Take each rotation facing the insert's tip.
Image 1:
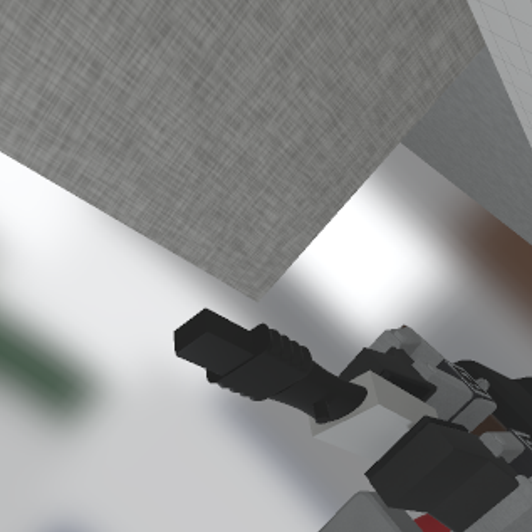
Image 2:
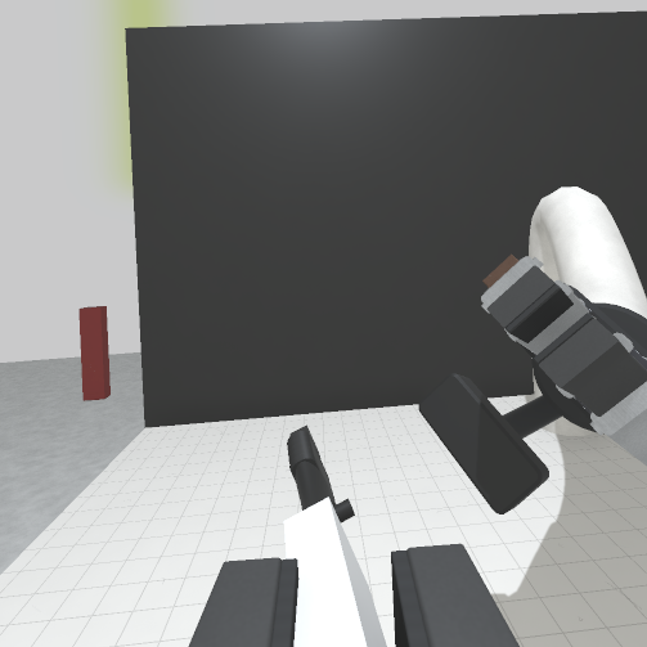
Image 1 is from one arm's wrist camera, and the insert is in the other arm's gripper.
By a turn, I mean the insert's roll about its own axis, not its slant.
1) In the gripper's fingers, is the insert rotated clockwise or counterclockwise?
Clockwise
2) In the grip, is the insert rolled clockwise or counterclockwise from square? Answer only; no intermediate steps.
Clockwise
